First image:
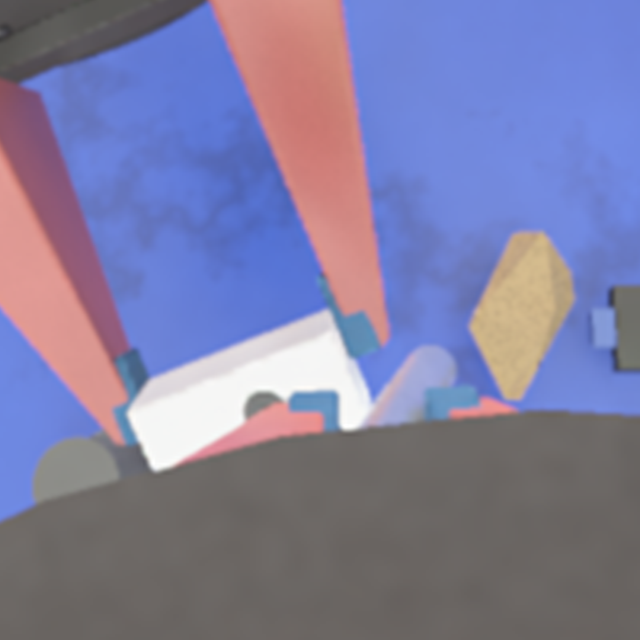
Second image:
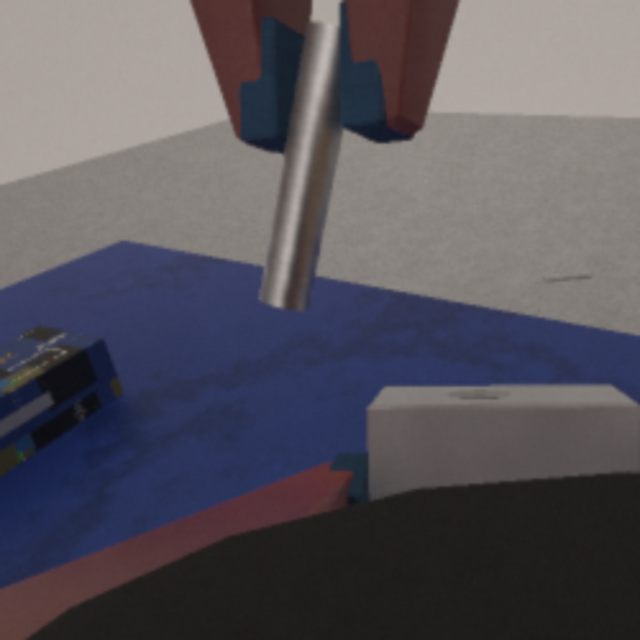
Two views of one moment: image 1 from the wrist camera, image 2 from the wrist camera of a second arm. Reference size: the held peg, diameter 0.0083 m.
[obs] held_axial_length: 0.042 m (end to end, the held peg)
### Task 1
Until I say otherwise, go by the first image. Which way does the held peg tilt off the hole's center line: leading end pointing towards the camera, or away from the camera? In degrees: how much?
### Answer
1 degree away

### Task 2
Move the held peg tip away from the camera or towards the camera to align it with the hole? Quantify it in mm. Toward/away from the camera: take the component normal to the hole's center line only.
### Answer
13 mm away

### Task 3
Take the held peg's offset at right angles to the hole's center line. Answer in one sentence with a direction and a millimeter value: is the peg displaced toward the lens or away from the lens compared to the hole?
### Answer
It is displaced 13 mm toward the lens.

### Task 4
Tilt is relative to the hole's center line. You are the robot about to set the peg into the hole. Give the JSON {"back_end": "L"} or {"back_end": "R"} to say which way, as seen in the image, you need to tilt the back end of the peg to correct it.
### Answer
{"back_end": "R"}

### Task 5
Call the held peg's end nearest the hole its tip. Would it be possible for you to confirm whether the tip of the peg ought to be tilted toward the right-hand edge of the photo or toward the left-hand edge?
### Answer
It ought to be tilted toward the left-hand edge.

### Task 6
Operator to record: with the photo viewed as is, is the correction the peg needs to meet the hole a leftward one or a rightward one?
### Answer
Leftward

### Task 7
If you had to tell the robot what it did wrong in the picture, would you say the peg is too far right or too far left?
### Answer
I'd say it's too far right.
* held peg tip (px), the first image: (431, 369)
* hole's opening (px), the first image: (264, 413)
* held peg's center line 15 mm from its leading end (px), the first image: (413, 397)
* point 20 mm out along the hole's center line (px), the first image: (254, 455)
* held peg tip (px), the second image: (284, 303)
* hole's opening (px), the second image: (478, 394)
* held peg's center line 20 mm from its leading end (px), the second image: (306, 181)
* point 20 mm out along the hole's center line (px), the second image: (478, 274)
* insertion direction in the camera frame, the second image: [0.02, 0.99, 0.13]
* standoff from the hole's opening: 16 mm
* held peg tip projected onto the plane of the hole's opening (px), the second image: (288, 397)
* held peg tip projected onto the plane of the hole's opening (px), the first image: (422, 344)

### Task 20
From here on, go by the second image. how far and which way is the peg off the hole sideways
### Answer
32 mm left

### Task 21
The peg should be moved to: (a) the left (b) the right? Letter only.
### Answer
b
